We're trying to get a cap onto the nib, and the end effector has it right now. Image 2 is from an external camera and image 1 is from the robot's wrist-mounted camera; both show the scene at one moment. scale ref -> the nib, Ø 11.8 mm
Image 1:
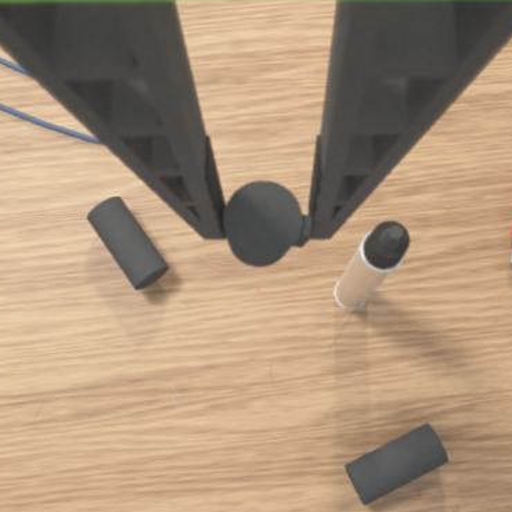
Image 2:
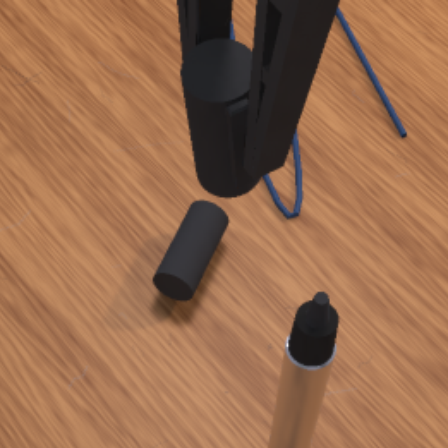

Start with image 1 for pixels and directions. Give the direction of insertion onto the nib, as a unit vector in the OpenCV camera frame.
[-0.01, 0.23, 0.97]
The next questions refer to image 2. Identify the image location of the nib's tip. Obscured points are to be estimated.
(321, 297)
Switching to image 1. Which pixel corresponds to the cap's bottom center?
(259, 234)
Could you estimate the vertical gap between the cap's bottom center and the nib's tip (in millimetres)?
11.2
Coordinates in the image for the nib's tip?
(396, 232)
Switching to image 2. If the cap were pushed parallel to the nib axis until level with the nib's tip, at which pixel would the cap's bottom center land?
(228, 199)
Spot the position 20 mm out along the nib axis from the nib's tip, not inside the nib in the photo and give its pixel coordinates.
(332, 247)
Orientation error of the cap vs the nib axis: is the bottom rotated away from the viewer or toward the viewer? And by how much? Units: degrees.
6° away
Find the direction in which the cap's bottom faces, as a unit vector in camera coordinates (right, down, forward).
[0.08, 0.34, 0.94]
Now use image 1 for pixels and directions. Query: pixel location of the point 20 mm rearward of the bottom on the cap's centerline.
(261, 226)
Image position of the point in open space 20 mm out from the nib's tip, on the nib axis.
(410, 213)
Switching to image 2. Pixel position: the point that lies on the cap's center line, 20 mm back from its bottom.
(224, 116)
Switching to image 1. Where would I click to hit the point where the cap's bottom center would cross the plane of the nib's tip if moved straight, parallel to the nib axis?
(259, 244)
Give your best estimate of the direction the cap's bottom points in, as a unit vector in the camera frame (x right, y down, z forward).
[-0.04, 0.11, 0.99]
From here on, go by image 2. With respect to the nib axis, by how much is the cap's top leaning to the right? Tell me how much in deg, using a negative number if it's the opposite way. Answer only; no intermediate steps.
-5
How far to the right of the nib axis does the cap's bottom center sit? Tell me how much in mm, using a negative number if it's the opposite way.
-25.1
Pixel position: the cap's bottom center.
(229, 169)
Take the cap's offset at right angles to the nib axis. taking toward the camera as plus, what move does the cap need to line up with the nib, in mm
+25.2 mm
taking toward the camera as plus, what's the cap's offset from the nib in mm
-25.2 mm
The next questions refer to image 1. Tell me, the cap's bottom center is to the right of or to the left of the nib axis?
left
